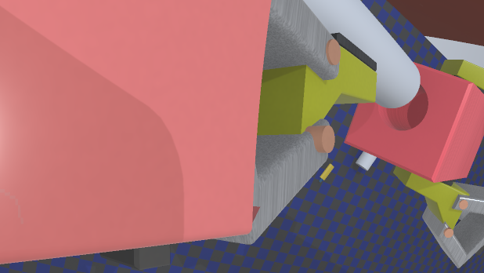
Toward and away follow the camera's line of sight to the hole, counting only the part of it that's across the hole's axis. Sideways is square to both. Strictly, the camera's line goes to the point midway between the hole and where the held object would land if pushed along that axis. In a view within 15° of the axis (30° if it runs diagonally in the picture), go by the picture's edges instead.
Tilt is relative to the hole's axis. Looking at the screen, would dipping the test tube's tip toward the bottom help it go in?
No
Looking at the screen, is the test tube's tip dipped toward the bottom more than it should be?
Yes
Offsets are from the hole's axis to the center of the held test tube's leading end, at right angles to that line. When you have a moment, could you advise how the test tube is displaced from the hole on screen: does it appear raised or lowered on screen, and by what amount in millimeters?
Raised, 6.0 mm
